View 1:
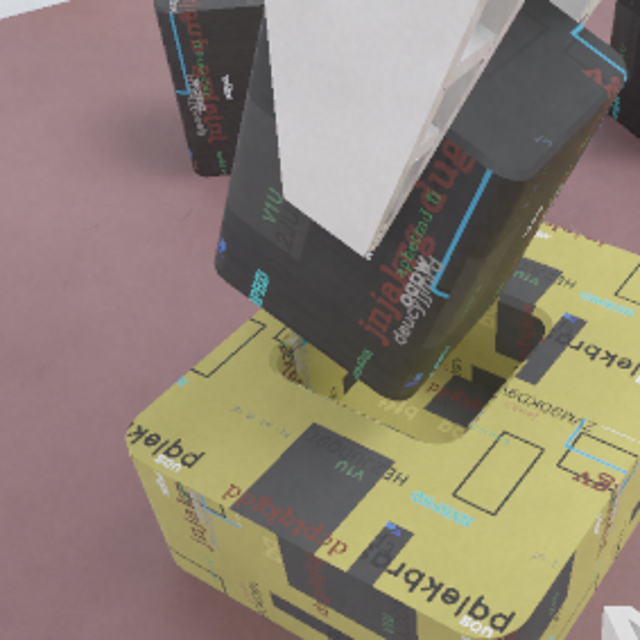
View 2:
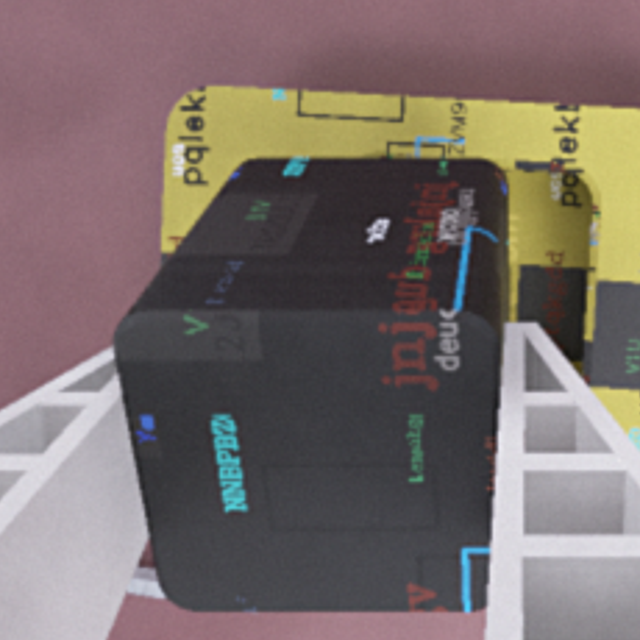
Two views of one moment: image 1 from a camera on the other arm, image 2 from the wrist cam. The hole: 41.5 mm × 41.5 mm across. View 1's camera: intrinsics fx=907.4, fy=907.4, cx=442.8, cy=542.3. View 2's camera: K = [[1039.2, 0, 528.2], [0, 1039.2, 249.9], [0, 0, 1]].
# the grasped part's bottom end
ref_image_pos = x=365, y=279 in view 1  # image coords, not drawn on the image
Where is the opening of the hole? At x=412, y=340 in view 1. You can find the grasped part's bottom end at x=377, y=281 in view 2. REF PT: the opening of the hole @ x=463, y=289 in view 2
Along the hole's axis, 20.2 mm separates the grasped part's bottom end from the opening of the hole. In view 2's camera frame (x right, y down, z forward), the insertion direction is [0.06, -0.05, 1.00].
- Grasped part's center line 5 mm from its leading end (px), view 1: x=373, y=259
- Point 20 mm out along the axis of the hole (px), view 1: x=409, y=253
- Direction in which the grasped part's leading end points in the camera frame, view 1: [-0.35, 0.45, 0.82]
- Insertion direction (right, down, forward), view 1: [0.00, 0.60, 0.80]
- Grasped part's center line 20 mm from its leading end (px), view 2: x=357, y=348
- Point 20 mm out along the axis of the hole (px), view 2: x=446, y=300
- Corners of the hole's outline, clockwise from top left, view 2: x=347, y=157, x=595, y=172, x=579, y=420, x=335, y=402
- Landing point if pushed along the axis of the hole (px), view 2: x=402, y=271
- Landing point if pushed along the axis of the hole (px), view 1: x=372, y=367
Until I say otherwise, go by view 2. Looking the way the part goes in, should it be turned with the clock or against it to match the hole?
With it
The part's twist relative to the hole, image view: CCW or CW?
CCW
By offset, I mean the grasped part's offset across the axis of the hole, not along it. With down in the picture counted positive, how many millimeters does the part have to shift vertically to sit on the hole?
3 mm
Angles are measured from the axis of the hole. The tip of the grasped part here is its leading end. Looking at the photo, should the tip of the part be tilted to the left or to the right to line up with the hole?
To the right.
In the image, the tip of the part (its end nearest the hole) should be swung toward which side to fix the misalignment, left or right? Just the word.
right
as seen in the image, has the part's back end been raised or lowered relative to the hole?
it's been lowered.
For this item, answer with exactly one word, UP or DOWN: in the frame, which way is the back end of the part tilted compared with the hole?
DOWN
